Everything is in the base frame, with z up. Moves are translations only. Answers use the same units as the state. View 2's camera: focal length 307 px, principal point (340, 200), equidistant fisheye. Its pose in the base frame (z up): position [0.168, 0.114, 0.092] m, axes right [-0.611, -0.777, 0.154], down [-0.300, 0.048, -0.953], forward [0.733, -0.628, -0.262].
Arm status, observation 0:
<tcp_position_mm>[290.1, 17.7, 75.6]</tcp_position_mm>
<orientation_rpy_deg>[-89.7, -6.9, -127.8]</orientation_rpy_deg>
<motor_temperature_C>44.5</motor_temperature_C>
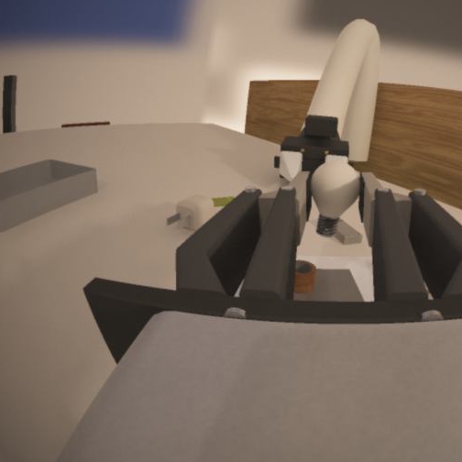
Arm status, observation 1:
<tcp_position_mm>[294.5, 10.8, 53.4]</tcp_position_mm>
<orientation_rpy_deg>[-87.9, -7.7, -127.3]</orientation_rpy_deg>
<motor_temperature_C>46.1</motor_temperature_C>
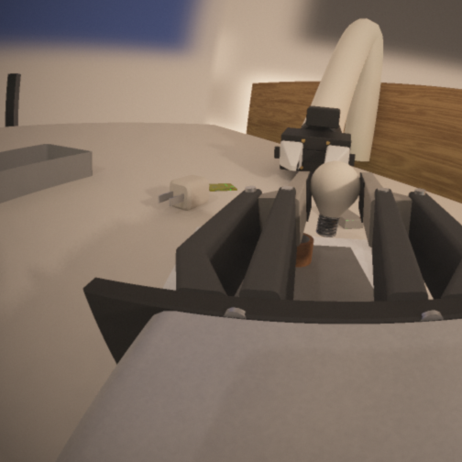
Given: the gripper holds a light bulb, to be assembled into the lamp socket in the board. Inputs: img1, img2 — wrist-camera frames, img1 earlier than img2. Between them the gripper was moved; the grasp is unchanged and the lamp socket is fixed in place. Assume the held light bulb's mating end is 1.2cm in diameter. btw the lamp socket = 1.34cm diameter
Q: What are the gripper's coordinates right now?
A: [294.5, 10.8, 53.4]
